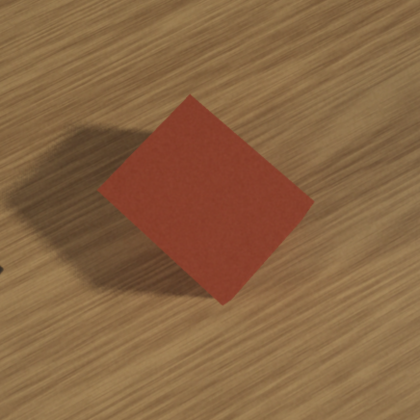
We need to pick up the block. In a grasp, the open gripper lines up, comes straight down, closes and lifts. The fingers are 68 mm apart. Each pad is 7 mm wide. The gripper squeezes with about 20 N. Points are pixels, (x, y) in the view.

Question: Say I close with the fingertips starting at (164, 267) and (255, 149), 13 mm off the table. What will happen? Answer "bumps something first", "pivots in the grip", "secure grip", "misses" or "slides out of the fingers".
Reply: secure grip
